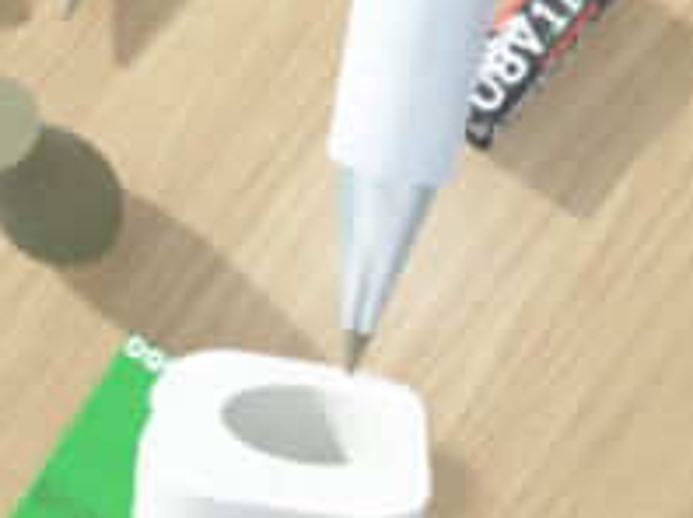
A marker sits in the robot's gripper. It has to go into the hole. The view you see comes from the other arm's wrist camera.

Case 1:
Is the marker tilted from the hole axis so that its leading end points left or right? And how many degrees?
1.7 deg left
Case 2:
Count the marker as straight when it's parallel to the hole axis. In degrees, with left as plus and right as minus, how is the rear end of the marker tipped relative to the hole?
-1.7°
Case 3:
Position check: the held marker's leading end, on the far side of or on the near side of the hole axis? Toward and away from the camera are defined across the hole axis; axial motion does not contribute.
far side
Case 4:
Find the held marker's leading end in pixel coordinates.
(348, 373)
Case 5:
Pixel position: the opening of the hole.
(308, 422)
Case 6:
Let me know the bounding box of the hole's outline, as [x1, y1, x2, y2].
[219, 383, 394, 466]
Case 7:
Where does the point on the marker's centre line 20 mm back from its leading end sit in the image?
(380, 216)
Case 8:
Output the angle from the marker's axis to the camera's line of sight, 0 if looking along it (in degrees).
66.2
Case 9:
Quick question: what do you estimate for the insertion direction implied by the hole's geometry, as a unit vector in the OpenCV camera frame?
[-0.17, 0.85, 0.50]
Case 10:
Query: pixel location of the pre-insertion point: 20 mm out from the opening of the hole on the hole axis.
(335, 250)
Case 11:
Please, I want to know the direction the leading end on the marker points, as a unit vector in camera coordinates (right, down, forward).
[-0.20, 0.84, 0.50]
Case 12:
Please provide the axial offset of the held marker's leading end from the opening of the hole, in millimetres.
0
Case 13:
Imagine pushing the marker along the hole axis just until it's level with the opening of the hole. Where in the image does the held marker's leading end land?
(348, 375)
